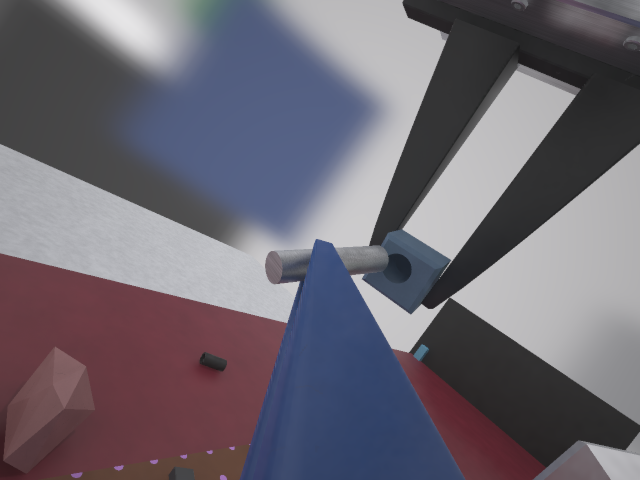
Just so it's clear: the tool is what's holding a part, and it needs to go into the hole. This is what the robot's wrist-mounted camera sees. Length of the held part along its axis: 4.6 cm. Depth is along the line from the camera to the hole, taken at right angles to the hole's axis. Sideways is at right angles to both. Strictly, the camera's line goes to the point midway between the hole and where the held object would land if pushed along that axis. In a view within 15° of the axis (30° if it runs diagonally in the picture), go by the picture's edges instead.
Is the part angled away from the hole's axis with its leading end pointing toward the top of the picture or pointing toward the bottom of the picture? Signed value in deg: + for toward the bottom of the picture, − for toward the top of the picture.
13

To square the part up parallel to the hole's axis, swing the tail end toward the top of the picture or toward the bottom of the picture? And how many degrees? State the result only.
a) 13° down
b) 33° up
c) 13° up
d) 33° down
a

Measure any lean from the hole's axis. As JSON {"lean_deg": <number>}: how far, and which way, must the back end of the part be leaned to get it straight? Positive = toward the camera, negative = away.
{"lean_deg": 18}

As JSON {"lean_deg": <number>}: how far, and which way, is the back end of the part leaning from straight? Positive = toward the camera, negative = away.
{"lean_deg": -18}

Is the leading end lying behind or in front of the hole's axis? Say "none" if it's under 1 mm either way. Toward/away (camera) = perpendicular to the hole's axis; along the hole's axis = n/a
behind

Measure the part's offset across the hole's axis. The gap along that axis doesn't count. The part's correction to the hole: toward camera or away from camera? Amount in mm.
Toward camera, 4.0 mm.

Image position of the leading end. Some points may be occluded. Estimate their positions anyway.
[378, 258]

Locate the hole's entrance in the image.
[396, 268]

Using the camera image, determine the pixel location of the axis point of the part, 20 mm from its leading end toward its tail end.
[338, 262]

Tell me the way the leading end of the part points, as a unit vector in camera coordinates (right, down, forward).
[0.79, -0.03, 0.62]

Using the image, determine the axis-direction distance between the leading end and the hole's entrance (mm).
2.1 mm

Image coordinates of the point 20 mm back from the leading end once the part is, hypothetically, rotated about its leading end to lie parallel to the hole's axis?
[356, 267]

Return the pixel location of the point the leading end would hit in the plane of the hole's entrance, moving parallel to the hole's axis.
[380, 257]

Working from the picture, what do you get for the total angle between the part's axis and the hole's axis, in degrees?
22°
